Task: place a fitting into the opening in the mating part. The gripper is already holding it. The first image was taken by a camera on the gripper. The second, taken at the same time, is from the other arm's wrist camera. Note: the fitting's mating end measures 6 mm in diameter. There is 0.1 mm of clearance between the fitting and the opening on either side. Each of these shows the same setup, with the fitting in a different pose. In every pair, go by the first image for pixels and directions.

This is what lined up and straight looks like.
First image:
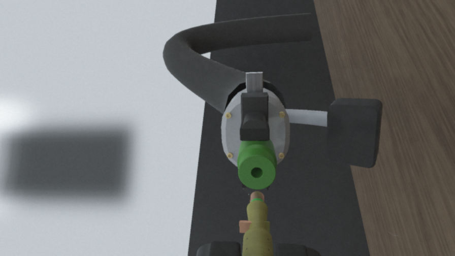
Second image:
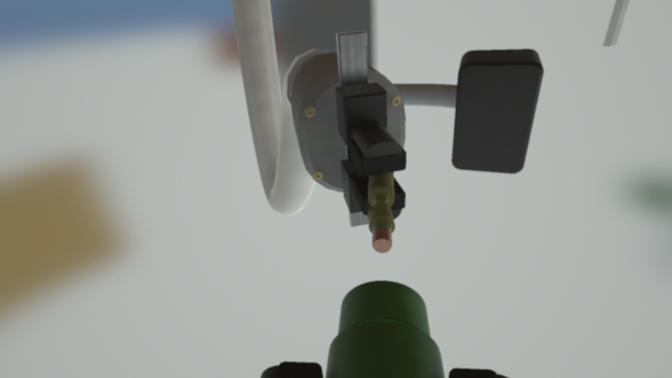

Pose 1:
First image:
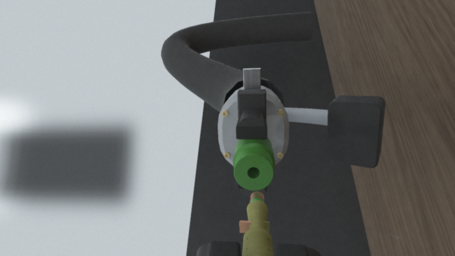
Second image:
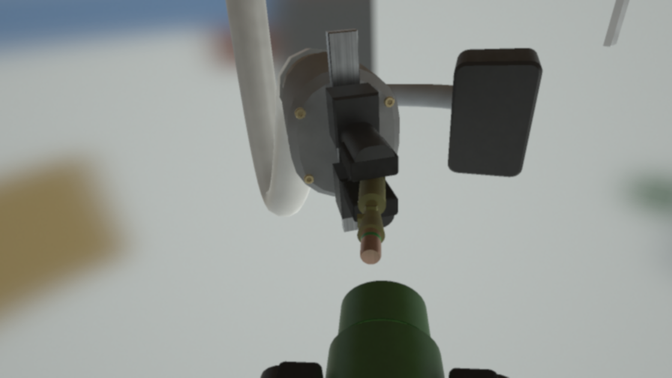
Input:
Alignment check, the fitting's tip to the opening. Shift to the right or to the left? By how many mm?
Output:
left, 1.7 mm
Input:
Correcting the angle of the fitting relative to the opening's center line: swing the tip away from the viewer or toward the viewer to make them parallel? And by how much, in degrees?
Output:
0 degrees
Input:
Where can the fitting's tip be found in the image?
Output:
[257, 196]
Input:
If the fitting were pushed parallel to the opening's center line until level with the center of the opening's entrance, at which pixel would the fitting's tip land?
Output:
[257, 178]
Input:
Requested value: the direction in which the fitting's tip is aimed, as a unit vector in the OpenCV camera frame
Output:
[0.10, -0.25, 0.96]
